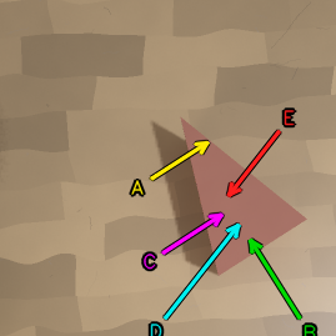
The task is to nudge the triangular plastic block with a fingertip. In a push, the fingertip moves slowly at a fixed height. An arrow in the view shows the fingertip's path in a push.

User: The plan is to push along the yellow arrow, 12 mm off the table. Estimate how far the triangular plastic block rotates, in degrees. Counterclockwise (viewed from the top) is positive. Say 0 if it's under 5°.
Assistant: -31
